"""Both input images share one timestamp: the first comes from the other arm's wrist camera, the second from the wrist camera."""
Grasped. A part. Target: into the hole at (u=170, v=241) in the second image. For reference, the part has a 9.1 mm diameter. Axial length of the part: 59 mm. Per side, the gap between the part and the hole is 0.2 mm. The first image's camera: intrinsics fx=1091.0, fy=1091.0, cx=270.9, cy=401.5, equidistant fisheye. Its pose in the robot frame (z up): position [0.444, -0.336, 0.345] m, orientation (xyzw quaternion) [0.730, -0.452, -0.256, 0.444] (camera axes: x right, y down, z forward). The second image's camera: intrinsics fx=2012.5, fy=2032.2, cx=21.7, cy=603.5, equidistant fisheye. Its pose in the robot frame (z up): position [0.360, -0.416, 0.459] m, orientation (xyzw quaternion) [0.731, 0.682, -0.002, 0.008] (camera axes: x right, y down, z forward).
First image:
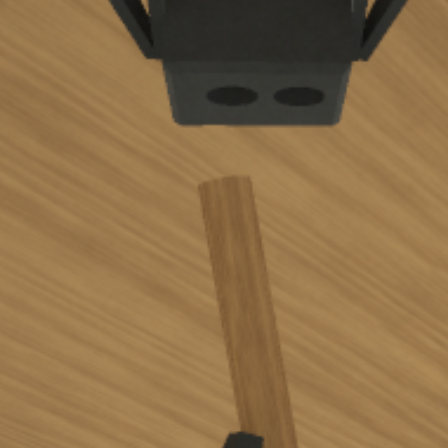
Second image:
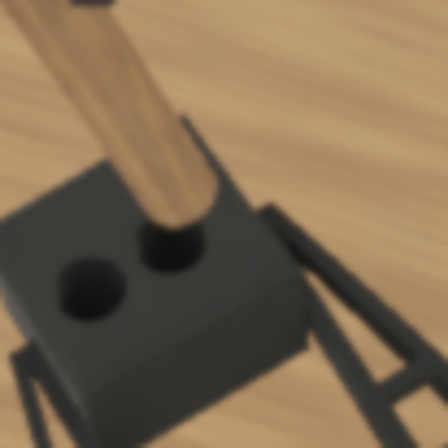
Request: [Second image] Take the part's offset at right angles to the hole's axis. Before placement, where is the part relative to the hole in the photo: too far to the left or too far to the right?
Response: It's too far to the right.
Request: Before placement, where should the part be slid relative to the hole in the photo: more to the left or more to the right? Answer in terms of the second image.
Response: It should be slid more to the left.
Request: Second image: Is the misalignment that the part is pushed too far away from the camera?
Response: No
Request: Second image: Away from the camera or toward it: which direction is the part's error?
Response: Toward the camera.
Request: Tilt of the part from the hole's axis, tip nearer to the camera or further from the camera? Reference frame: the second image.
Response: Nearer
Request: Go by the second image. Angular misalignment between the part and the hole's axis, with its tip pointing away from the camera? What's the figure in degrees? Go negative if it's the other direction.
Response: -4
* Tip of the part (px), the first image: (224, 181)
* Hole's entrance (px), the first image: (232, 96)
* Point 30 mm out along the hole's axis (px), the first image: (230, 259)
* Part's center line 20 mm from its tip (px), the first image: (244, 297)
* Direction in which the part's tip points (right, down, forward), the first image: [-0.17, -0.98, -0.03]
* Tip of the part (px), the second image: (180, 192)
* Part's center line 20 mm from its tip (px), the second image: (119, 100)
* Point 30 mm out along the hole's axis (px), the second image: (138, 111)
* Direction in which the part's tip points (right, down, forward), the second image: [0.40, 0.34, 0.85]
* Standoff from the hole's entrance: 18 mm
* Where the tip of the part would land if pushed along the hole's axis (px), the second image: (197, 265)
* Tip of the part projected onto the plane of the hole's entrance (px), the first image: (225, 86)
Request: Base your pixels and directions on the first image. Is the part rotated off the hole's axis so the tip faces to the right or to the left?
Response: Left
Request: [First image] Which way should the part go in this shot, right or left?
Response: It should go right.
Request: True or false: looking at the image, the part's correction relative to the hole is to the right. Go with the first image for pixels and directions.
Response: True
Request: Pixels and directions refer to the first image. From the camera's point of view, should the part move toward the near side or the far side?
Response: Toward the far side.
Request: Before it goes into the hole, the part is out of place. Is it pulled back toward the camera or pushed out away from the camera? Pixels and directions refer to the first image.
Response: Pulled back
